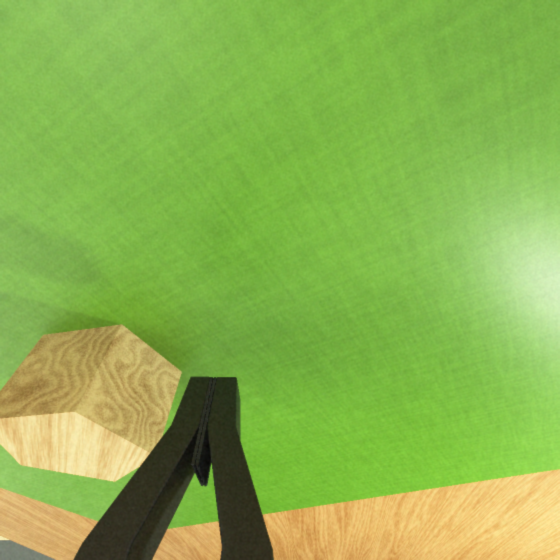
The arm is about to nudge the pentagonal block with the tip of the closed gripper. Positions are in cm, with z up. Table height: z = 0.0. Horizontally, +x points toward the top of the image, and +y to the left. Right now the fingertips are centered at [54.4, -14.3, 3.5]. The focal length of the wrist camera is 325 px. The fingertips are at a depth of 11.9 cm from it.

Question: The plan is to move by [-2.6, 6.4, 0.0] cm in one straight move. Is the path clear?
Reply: No.

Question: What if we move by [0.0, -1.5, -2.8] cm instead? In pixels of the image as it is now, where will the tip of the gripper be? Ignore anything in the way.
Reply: [262, 332]

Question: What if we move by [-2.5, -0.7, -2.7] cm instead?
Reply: [246, 368]

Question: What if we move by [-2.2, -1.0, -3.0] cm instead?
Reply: [253, 359]

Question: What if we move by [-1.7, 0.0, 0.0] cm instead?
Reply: [221, 413]

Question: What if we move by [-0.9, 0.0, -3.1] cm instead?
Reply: [230, 339]

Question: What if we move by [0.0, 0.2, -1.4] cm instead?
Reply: [218, 357]
